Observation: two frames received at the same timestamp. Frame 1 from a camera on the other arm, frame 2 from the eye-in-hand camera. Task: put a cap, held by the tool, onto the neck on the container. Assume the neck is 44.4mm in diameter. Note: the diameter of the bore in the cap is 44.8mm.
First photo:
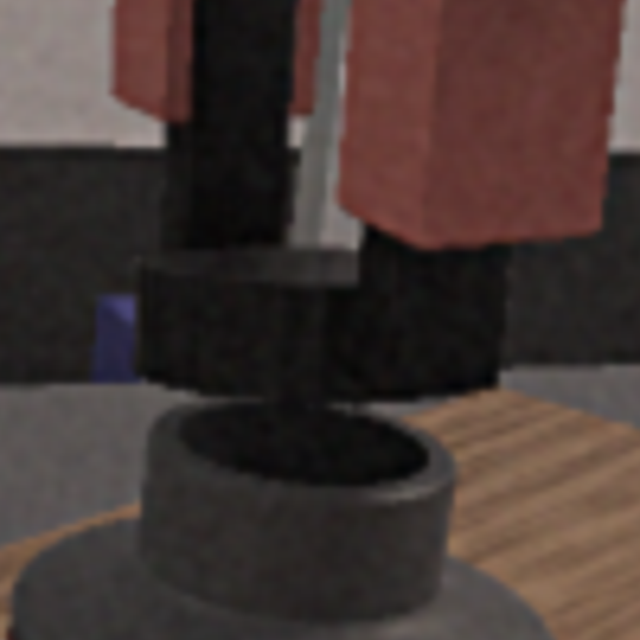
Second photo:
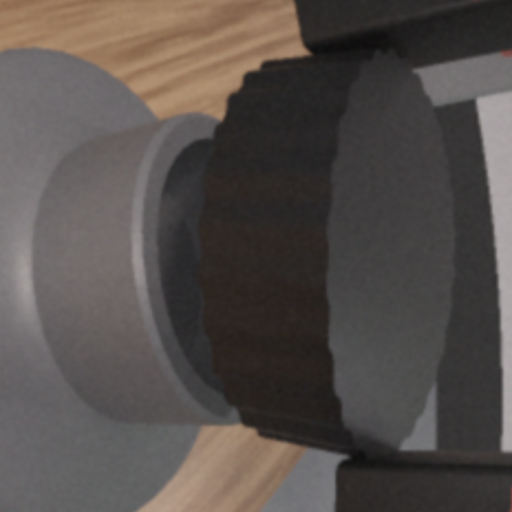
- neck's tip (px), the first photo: (302, 441)
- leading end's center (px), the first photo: (311, 374)
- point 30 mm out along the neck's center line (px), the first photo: (326, 237)
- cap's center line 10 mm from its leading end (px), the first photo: (314, 304)
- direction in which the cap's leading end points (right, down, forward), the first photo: [-0.01, 0.99, 0.16]
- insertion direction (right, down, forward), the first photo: [-0.08, 0.95, 0.30]
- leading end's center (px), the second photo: (297, 250)
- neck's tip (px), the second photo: (232, 266)
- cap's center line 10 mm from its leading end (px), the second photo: (365, 253)
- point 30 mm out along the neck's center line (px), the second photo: (433, 242)
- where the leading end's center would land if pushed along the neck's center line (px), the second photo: (233, 258)
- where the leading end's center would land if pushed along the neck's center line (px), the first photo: (303, 444)

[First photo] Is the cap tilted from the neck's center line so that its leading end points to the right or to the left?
right

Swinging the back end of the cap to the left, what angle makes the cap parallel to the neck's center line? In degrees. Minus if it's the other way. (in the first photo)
-5

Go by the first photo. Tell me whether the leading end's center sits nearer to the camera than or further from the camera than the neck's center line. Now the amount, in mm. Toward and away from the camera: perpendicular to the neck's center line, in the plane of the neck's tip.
1.2 mm nearer

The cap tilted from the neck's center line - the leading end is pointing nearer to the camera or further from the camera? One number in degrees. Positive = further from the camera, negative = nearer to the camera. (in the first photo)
-8

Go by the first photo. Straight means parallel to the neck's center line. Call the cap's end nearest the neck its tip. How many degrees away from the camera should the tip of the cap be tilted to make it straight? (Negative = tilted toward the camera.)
8°
